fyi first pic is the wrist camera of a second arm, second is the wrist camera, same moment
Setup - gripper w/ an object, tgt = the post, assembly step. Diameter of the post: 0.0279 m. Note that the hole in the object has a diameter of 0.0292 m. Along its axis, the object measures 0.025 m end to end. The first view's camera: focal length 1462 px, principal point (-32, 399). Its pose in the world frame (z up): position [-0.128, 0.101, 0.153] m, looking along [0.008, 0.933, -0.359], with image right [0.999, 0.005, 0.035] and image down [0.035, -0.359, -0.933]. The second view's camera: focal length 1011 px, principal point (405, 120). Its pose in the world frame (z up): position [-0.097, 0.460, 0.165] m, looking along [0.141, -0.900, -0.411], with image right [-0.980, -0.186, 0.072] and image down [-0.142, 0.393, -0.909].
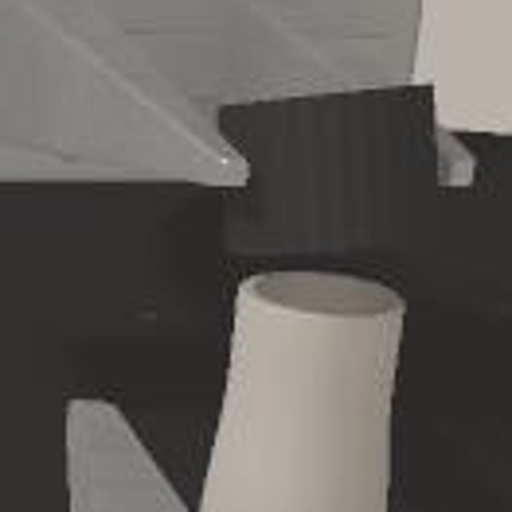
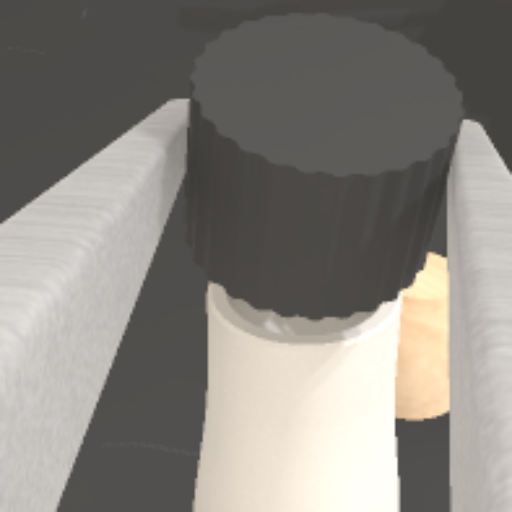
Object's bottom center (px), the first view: (332, 243)
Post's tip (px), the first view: (321, 292)
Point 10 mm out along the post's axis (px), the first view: (328, 236)
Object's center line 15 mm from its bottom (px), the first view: (326, 153)
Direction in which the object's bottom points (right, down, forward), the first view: [0.10, 0.98, 0.17]
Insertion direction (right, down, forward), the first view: [-0.04, 0.93, 0.36]
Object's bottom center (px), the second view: (308, 225)
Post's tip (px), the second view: (305, 287)
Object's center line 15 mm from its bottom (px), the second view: (321, 144)
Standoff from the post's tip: 9.3 mm
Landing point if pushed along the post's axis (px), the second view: (306, 281)
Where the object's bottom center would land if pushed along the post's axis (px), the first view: (325, 295)
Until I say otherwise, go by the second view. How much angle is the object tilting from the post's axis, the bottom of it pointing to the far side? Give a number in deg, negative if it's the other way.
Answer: 13
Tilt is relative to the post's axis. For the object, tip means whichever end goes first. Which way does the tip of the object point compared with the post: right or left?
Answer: Left
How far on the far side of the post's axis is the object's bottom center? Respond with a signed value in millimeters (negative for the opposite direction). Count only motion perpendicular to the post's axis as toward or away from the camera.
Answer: 1.7
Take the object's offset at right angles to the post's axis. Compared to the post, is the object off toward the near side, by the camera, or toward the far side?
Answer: Toward the far side, 1.7 mm.
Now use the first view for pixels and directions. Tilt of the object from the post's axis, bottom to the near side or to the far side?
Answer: Near side
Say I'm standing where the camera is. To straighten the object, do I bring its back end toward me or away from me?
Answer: Toward
